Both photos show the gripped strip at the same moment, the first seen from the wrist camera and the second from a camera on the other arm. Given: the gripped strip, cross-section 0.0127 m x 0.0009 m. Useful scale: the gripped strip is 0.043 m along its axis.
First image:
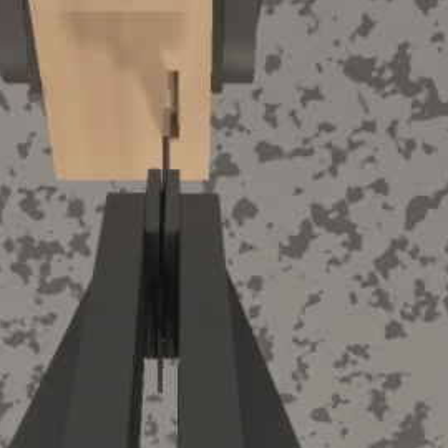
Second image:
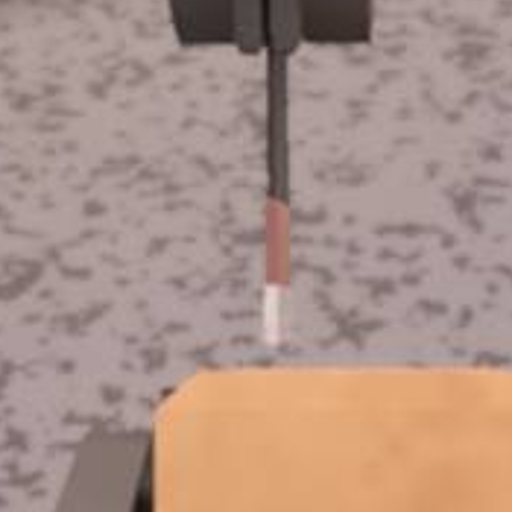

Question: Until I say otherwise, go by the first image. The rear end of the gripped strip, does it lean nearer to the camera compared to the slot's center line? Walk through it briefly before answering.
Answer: If it were straight, the gripped strip would be seen about 42° from end-on
It's seen about 40° from end-on
Its rear end leans 42 - 40 = 2° nearer to the camera, so its tip points further from the camera
Answer: yes

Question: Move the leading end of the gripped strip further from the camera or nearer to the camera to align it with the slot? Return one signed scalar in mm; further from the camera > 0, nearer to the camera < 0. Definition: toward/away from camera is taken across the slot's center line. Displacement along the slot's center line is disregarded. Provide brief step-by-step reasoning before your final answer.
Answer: The first image: tip at (167, 124), slot at (173, 107)
The second image: tip at (279, 341), slot at (265, 370)
Let g be the gap along the axis, d the offset away from the first image's camera, and s the offset to the right in the first image
s ≈ -0.9 mm
In the first image it looks 2.6 mm out along the axis: 0.65 g + 0.76 d = 2.6
In the second image it looks 2.1 mm out along the axis: 1.0 g + 0.01 d = 2.1
Solving: g = 2.1 mm, d = 1.6 mm
Answer: -1.6

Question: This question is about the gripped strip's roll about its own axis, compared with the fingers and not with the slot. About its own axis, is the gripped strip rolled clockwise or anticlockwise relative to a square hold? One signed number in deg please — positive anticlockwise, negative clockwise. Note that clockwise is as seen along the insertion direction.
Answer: 0
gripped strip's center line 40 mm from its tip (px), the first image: (160, 340)
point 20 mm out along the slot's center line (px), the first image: (171, 204)
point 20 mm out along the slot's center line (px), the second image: (264, 93)
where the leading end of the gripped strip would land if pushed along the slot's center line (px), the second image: (279, 370)
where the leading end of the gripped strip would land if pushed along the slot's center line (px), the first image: (167, 114)

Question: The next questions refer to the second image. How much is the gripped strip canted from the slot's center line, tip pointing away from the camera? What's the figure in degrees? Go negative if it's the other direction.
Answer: +2
